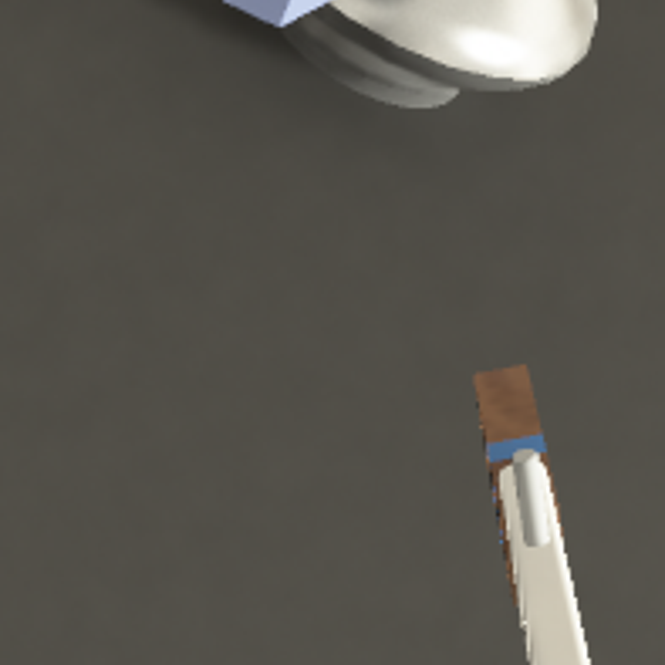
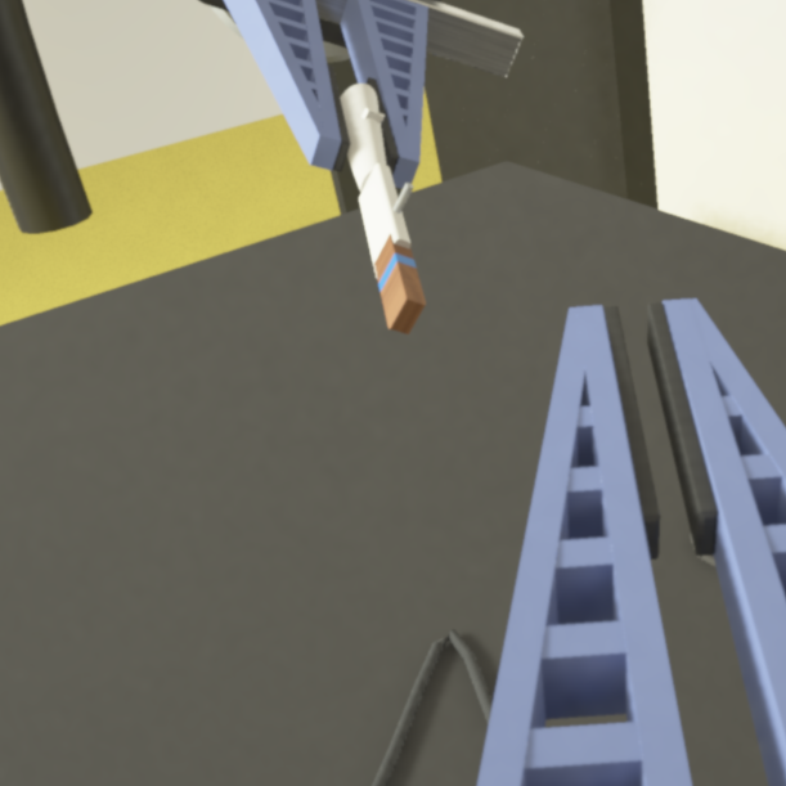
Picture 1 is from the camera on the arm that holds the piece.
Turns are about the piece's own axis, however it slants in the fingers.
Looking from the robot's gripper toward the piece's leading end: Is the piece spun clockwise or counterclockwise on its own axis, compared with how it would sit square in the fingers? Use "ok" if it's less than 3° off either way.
counterclockwise

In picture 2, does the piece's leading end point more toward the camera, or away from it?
toward
